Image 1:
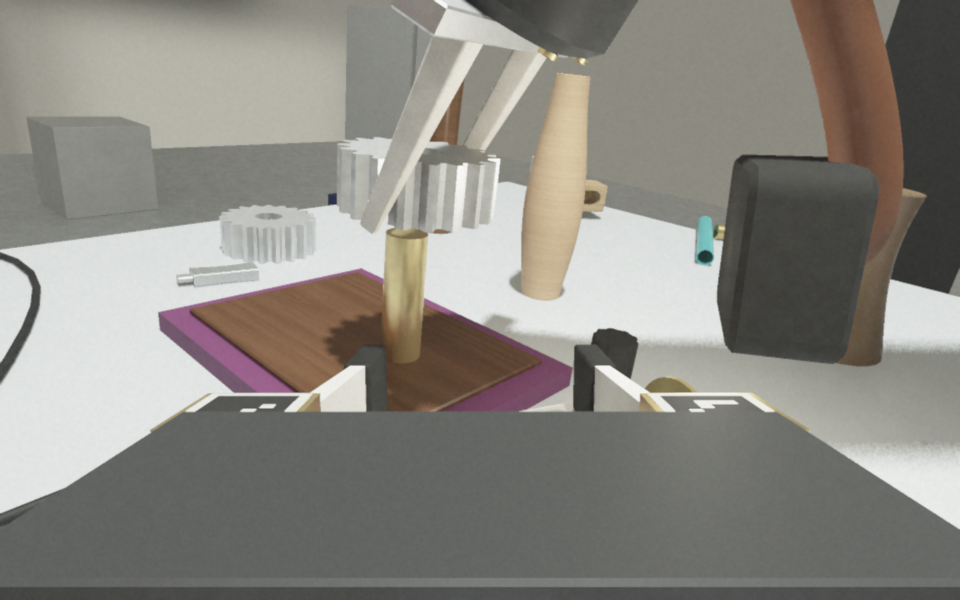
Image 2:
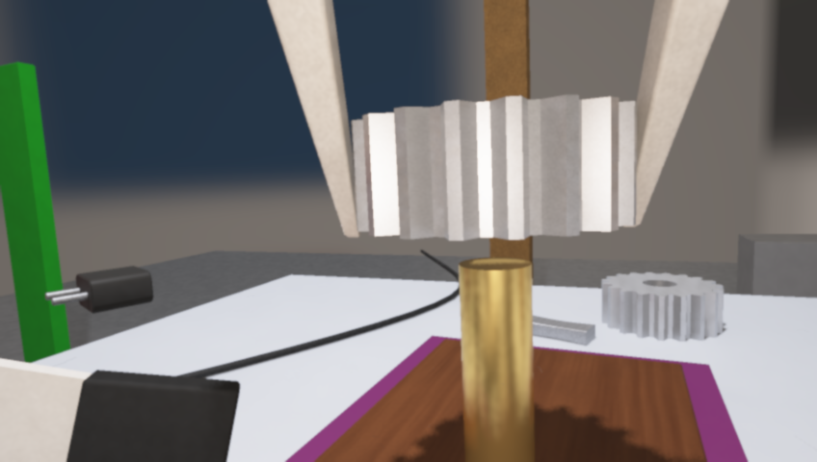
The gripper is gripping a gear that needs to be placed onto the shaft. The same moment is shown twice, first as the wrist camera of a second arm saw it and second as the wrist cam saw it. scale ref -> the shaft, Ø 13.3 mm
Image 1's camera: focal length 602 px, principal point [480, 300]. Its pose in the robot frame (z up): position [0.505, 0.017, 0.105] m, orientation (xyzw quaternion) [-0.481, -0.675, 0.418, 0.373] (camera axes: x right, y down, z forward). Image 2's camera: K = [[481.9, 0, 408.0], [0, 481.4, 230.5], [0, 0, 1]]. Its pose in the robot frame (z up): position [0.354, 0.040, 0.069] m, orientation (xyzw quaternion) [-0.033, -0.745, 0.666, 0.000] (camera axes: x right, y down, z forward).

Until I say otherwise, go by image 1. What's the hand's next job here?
Shift the gear 2.4 mm to the left and 2.3 mm further from the camera. Then slide it straight on.
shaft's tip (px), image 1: [407, 233]
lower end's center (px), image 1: [416, 210]
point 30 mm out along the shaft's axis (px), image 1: [412, 134]
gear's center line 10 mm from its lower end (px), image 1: [418, 177]
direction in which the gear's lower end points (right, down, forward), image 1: [-0.10, 0.92, 0.37]
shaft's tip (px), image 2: [494, 263]
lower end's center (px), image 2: [490, 222]
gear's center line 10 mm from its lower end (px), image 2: [488, 165]
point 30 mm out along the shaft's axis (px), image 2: [490, 97]
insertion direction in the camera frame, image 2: [0.04, 0.99, 0.11]
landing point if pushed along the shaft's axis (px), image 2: [491, 266]
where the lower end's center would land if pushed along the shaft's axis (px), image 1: [414, 235]
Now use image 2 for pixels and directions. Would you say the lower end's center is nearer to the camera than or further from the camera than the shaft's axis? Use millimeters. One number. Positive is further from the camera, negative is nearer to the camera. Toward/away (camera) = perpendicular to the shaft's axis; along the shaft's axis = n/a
-3.2
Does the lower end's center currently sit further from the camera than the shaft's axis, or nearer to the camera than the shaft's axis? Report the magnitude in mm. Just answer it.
3.2 mm nearer
